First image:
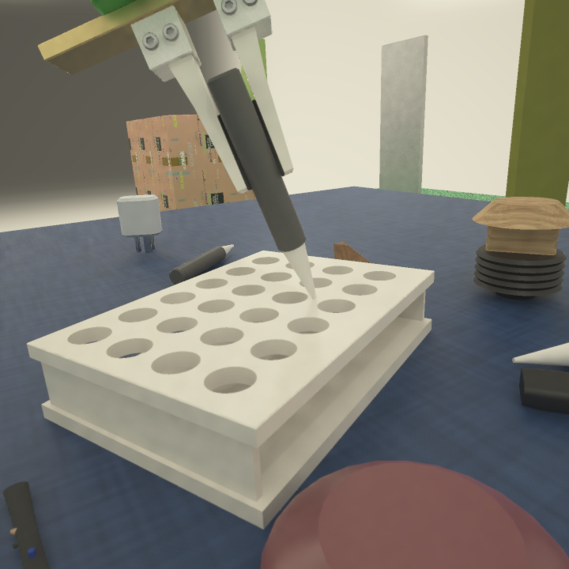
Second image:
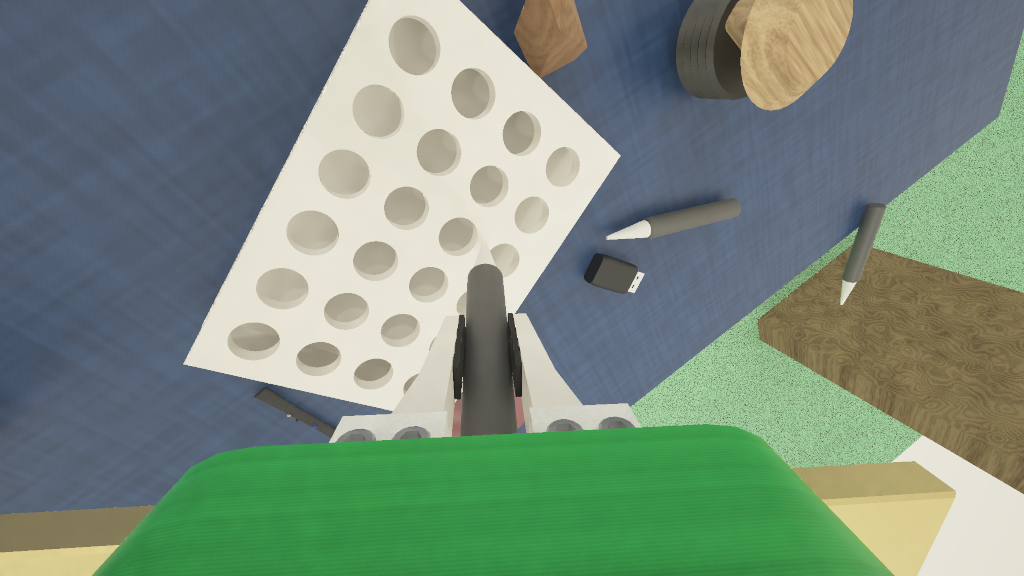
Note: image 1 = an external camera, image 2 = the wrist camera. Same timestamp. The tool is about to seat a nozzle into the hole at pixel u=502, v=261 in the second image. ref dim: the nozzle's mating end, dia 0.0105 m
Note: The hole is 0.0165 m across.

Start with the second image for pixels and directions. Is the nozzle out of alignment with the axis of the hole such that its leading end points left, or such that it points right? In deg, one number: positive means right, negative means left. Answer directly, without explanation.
19

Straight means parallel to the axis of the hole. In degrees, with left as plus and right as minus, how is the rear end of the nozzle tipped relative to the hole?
+19°

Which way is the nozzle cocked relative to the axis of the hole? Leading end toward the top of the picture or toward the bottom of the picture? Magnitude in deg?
6° up

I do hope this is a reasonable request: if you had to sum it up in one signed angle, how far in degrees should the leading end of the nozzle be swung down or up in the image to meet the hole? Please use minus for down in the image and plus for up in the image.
-6°

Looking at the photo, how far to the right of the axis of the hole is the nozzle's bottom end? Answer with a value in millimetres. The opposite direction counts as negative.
-8

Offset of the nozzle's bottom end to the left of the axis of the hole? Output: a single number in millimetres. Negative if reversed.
8

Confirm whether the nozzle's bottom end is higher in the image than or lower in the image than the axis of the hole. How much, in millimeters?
10 mm higher

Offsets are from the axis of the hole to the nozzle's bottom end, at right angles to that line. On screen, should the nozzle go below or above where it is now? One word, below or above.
below
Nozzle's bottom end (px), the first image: [314, 298]
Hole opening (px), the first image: [336, 305]
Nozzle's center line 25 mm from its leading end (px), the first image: [294, 249]
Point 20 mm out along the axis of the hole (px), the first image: [335, 260]
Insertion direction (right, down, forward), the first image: [0.05, 0.95, 0.31]
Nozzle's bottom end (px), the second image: [484, 243]
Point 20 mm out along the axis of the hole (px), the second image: [521, 279]
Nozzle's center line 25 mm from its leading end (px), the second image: [485, 274]
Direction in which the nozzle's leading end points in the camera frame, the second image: [-0.07, -0.55, 0.83]
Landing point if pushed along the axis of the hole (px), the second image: [484, 242]
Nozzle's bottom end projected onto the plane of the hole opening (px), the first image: [314, 299]
